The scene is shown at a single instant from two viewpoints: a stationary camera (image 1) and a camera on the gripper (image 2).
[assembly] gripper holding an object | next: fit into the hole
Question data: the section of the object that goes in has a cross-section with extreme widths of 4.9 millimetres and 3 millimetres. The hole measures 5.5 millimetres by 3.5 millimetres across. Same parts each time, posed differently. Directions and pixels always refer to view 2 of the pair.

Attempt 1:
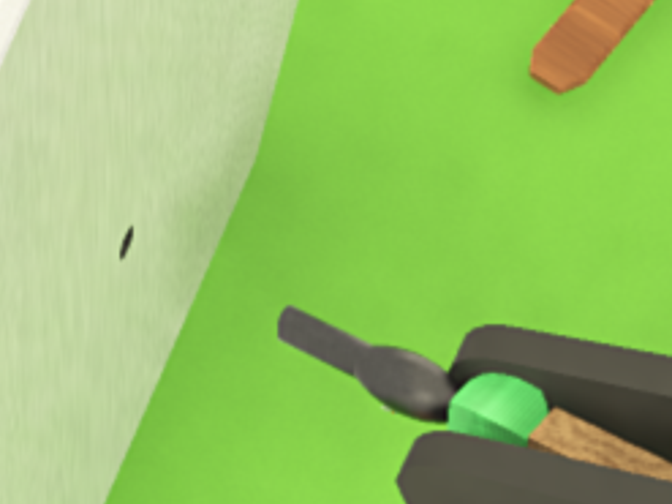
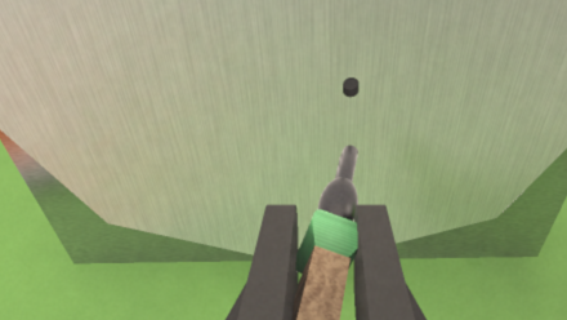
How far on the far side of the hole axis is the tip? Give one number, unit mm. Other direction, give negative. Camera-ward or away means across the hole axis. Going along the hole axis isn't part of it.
-0.2
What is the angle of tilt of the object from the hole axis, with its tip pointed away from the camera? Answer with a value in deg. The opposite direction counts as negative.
14
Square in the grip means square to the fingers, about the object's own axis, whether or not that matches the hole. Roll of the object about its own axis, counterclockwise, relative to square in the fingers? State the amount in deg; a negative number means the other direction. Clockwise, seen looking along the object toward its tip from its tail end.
-19
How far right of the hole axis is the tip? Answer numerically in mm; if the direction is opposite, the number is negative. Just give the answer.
-1.3

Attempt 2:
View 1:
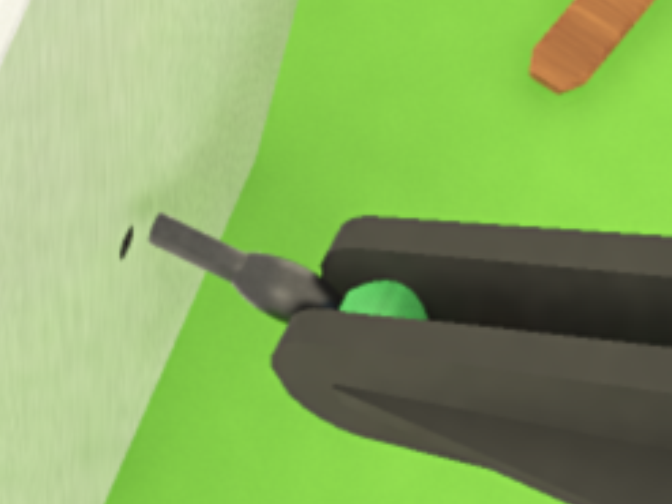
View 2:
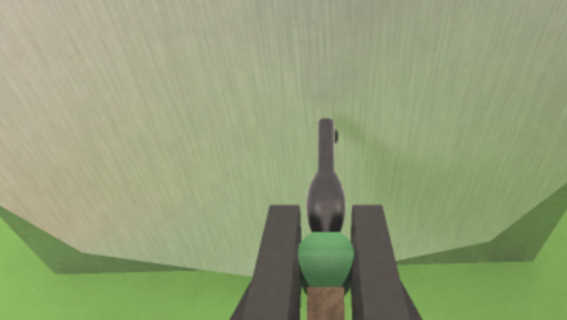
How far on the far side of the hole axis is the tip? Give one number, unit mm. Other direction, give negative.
-8.0
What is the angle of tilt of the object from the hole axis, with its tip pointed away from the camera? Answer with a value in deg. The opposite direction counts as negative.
-3
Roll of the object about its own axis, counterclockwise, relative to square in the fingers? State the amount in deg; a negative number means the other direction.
1
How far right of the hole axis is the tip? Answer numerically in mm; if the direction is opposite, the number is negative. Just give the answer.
-0.6

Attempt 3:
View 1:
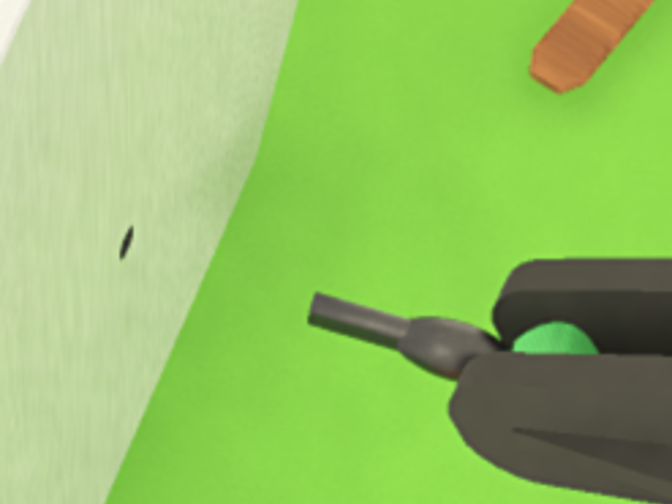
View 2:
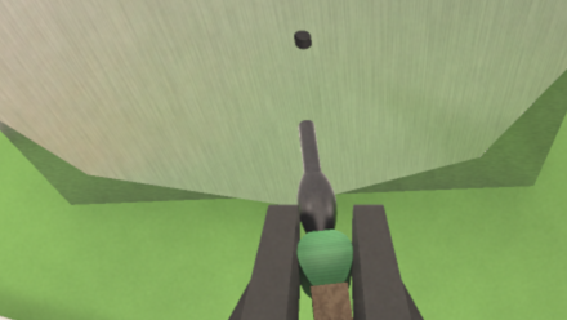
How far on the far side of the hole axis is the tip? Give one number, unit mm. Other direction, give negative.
-1.3
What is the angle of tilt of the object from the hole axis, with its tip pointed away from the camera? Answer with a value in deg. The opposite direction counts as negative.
2
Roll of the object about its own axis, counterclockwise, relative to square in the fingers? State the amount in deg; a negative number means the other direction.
0
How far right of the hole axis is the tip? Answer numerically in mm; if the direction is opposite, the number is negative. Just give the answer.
1.1
